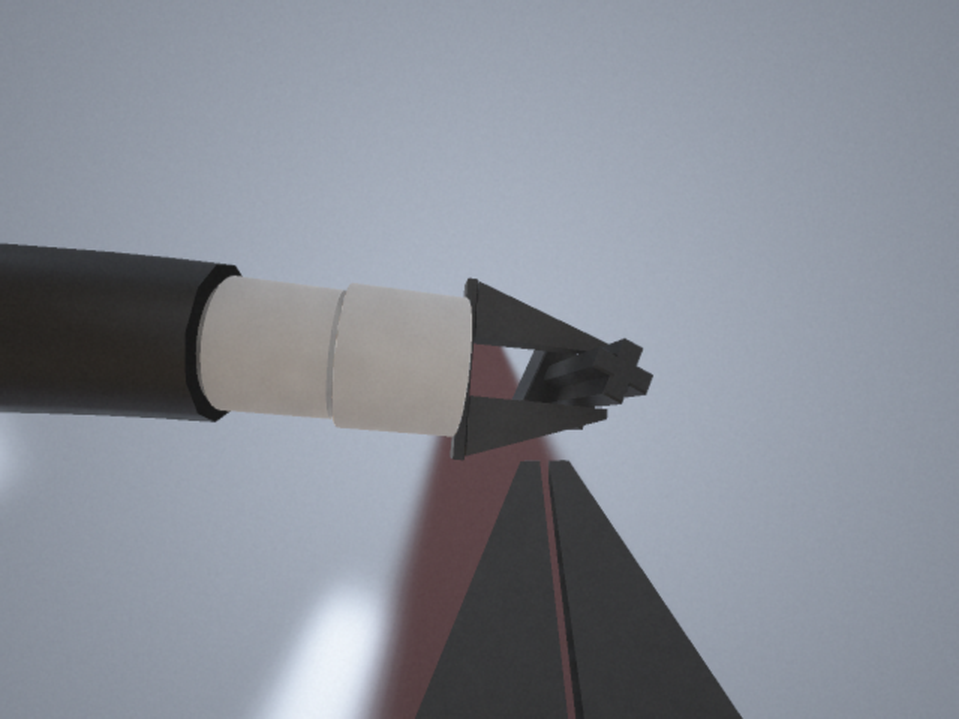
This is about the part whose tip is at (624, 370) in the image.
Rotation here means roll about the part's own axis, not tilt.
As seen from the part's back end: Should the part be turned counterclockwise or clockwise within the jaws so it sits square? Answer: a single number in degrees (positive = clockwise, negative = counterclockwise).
+21
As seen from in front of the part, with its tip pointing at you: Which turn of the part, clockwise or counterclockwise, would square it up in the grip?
Counterclockwise
